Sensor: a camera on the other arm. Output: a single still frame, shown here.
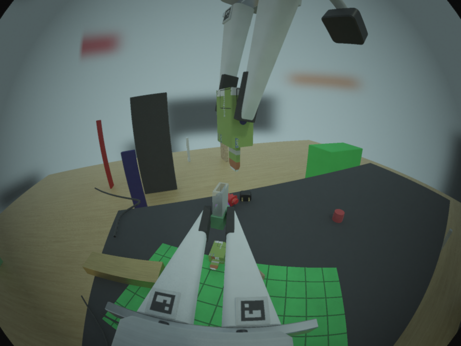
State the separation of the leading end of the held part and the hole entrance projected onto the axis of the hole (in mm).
15.5 mm
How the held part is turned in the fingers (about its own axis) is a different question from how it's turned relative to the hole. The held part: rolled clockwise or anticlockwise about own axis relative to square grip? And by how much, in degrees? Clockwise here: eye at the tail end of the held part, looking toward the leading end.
Unclear from this view: somewhere between 19° clockwise and 9° anticlockwise. A closer look or another angle would help.
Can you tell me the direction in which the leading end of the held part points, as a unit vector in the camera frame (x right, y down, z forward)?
[0.01, 0.92, 0.39]
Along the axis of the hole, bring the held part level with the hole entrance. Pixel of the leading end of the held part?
(233, 186)
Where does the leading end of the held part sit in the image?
(234, 169)
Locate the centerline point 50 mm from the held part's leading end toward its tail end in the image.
(234, 108)
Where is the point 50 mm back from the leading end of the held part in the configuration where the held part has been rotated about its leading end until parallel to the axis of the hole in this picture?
(237, 108)
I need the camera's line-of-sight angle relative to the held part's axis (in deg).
68°
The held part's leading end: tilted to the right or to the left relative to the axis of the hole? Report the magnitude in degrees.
right, 3°
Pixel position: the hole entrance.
(220, 187)
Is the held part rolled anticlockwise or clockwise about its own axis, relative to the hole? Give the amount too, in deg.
Unclear from this view: somewhere between 28° anticlockwise and 57° anticlockwise. I'd look again from closer, or from another side.
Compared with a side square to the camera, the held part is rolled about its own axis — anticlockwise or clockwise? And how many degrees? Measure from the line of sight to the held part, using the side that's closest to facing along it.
Unclear from this view: somewhere between 18° anticlockwise and 47° anticlockwise. A closer look or another angle would help.
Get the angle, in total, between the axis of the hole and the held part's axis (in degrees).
3°
